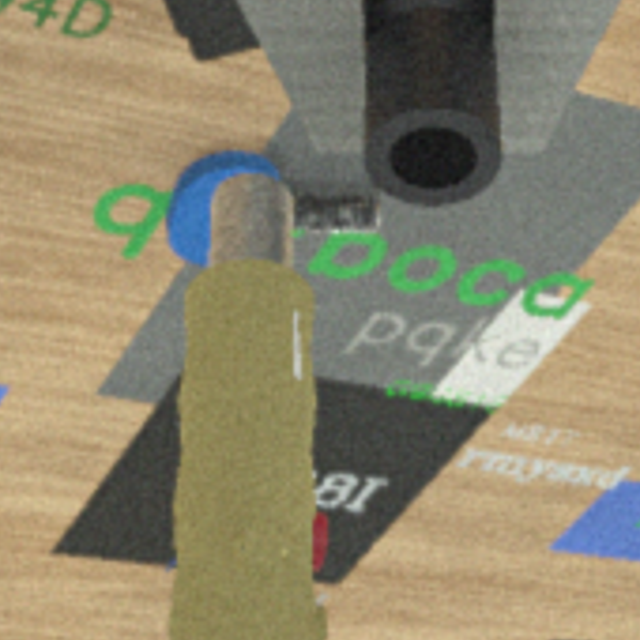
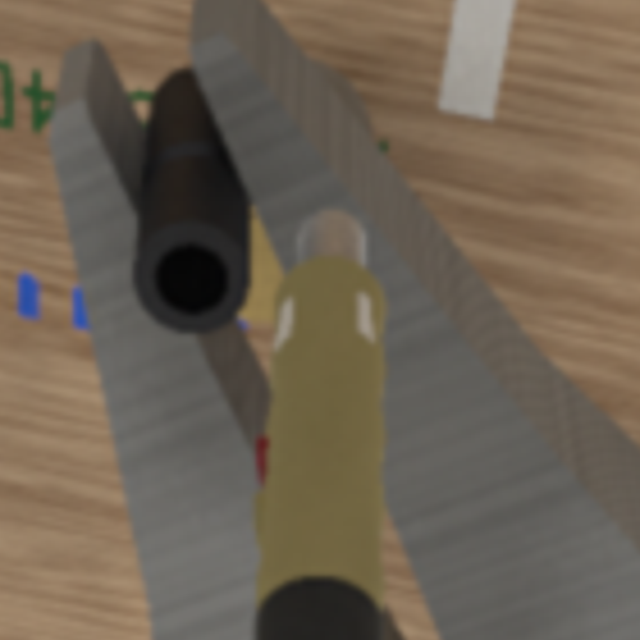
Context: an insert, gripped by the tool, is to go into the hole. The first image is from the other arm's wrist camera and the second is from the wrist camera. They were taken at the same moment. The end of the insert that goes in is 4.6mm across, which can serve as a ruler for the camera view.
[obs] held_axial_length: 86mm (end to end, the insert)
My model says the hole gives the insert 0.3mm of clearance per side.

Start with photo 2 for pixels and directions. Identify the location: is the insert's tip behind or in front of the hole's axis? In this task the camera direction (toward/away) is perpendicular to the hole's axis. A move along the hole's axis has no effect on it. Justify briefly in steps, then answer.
Photo 2: tip at (332, 242), hole at (191, 279)
Photo 1: tip at (251, 199), hole at (433, 158)
Let g be the gap along the axis, d the offset away from photo 2's camera, and s the offset to the right in photo 2
s ≈ 9.4 mm
In photo 2 it looks -3.1 mm out along the axis: 0.5 g + 0.87 d - 0.06 s = -3.1
In photo 1 it looks 2.1 mm out along the axis: 0.71 g - 0.63 d - 0.32 s = 2.1
Solving: g = 3.1 mm, d = -4.7 mm
So: in front
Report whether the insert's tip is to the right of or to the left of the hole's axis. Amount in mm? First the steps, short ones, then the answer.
Tip at (332, 242), hole at (191, 279)
Gap along the axis ≈ 3.0 mm
Pushed straight in, it lands at (331, 218)
Its miss has a component of 138.4 px to the right
Scale that way ≈ 14.72 px/mm
Offset = 138.4 / 14.72 = 9.4 mm
So: right, 9.4 mm
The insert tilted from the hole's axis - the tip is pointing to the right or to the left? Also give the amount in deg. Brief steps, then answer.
Tip at (332, 242)
30 mm back along its center line: (322, 529)
If it were straight, that would be at (338, 524)
The difference has a component of 15.4 px to the left
At about 17.62 px/mm, that's 15.4 / 17.62 = 0.9 mm
Its tail end leans asin(0.9 / 30) = 2° that way, so its tip points to the right
So: right, 2°
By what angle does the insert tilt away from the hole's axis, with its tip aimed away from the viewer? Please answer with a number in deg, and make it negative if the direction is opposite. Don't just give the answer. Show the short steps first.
If it were straight, the insert would be seen about 29° from end-on
It's seen about 29° from end-on
Its tail end leans 29 - 29 = 0°
So: 0
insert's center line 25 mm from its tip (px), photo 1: (244, 565)
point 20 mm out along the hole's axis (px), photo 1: (438, 430)
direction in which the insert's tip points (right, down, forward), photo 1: [-0.05, -0.72, 0.69]
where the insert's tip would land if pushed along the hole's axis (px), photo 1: (254, 161)
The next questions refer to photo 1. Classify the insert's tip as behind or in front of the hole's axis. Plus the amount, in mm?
behind, 0.6 mm
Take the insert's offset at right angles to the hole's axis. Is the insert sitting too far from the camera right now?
Yes
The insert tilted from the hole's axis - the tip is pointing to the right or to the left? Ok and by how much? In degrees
left, 2°
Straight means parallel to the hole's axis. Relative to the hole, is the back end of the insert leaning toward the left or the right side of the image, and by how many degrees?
Toward the right side, 2 degrees
